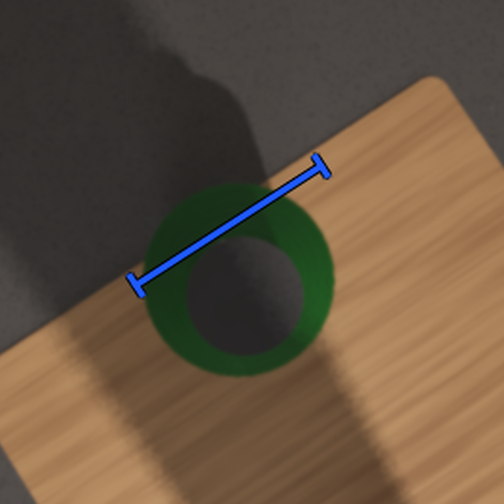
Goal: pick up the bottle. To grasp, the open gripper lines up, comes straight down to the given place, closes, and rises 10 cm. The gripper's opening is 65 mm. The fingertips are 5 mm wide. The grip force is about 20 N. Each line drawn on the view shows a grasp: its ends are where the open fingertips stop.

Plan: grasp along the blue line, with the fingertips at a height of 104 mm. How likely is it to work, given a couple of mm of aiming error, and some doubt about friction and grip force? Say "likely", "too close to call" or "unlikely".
unlikely
